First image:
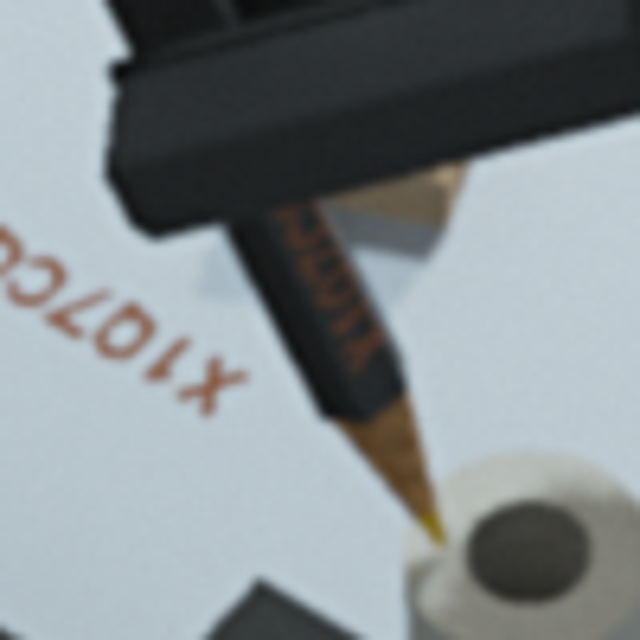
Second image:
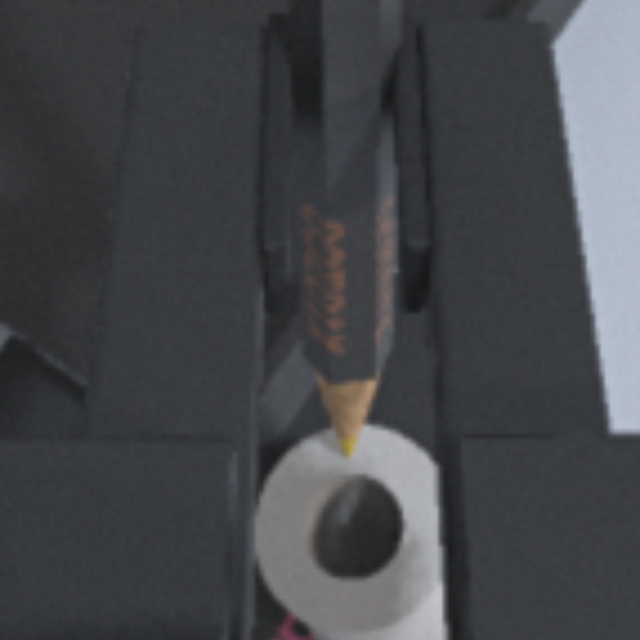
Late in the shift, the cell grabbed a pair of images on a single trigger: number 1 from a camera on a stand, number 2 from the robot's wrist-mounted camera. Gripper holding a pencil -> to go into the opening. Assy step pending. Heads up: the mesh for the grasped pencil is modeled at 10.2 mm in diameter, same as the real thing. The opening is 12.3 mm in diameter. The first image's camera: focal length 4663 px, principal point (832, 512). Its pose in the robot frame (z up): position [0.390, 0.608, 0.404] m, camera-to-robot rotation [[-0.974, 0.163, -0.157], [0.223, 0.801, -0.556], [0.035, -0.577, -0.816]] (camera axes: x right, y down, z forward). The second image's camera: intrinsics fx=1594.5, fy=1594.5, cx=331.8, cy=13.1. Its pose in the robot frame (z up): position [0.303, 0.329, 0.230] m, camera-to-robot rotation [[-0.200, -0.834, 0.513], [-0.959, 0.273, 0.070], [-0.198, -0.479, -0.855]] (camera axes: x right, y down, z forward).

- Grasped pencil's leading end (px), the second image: (348, 454)
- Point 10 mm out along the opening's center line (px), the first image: (526, 491)
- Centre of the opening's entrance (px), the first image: (528, 551)
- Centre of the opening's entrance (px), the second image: (353, 526)
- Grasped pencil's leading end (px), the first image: (442, 544)
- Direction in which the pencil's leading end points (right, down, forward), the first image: [0.29, 0.68, 0.67]

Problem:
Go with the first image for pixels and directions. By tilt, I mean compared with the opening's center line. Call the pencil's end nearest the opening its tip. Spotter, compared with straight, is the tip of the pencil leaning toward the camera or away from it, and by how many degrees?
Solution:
Toward the camera, 11.9°

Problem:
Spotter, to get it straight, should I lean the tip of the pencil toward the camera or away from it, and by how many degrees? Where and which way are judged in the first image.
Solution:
Away from the camera, 11.9°
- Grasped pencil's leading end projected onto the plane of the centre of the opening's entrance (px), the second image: (350, 457)

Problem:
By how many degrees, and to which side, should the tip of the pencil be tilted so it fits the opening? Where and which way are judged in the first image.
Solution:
17.9° to the left

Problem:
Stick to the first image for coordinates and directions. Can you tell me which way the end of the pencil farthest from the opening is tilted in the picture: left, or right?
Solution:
Left
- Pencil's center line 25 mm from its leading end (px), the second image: (347, 328)
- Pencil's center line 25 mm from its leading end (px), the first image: (347, 359)
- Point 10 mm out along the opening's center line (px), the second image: (336, 508)
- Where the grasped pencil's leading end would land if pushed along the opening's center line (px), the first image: (442, 553)
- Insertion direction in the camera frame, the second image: [0.20, 0.48, 0.86]
